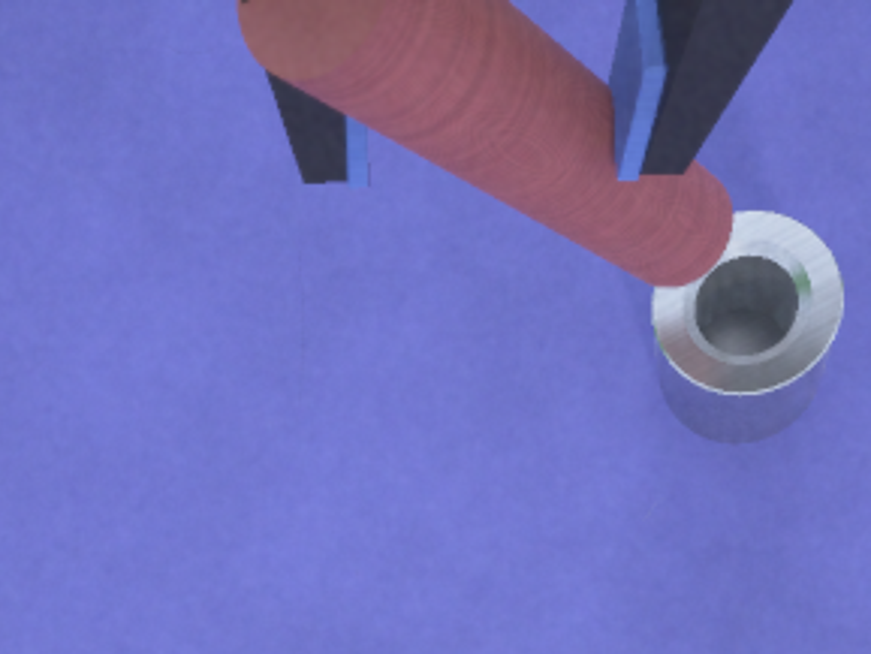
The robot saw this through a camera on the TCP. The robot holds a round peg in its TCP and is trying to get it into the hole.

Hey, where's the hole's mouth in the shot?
(746, 301)
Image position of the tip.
(676, 228)
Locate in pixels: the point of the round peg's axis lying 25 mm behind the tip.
(607, 180)
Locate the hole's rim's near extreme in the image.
(744, 352)
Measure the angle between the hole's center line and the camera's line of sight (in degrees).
18°
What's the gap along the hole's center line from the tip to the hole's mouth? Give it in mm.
32.6 mm
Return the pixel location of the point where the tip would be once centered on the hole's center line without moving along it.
(754, 225)
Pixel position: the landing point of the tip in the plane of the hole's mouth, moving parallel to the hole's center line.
(679, 303)
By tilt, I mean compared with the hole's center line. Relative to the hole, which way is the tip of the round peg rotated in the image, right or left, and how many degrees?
Right, 19 degrees
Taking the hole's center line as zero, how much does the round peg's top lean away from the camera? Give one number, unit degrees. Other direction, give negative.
-6
